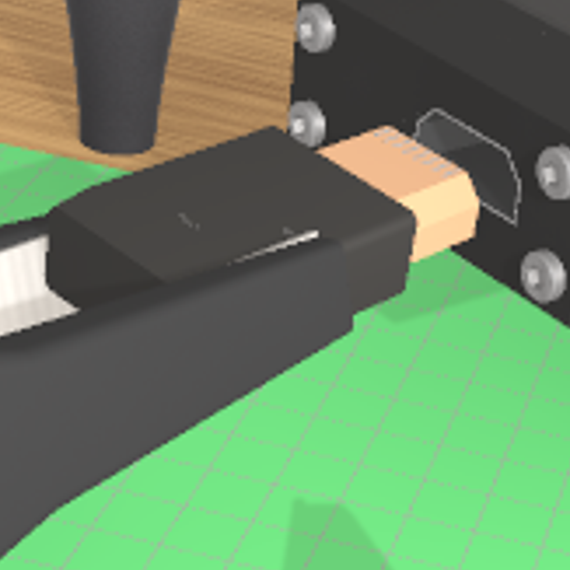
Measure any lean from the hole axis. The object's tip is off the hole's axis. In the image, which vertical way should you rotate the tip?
Down
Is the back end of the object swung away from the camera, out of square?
No
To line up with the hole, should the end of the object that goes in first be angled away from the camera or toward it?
toward
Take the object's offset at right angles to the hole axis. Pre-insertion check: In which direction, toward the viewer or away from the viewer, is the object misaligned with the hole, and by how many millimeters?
Away from the viewer, 2 mm
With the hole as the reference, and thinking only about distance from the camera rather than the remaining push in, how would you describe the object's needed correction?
Closer to the camera
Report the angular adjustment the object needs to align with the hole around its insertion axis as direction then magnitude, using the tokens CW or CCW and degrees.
CCW 5
